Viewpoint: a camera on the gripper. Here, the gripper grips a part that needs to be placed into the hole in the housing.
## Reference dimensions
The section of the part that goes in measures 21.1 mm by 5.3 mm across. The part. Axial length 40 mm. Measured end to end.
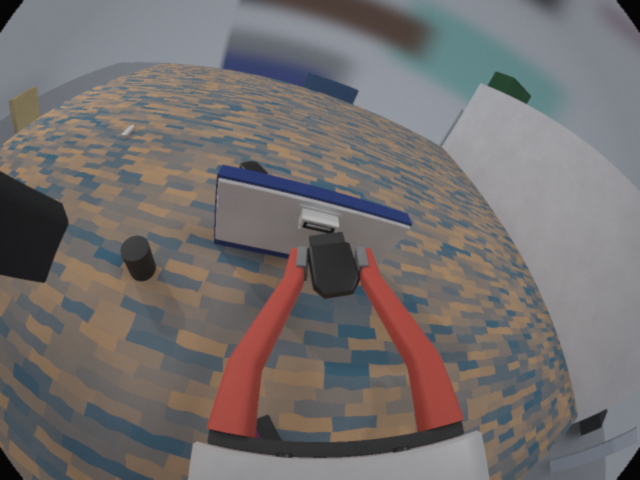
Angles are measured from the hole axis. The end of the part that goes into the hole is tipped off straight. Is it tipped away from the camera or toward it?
toward

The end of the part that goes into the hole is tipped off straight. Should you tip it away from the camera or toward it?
away

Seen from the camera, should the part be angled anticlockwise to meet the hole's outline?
No

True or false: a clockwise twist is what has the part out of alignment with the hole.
False

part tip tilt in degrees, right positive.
-7

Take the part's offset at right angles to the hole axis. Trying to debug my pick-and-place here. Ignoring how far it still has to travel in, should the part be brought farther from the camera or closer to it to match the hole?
Farther

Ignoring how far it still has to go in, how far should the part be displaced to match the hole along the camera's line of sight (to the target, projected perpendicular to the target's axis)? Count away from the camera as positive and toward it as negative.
+4 mm

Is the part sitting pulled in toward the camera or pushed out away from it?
Pulled in toward the camera, 4 mm.

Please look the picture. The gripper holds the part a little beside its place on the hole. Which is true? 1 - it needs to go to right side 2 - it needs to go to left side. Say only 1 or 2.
2
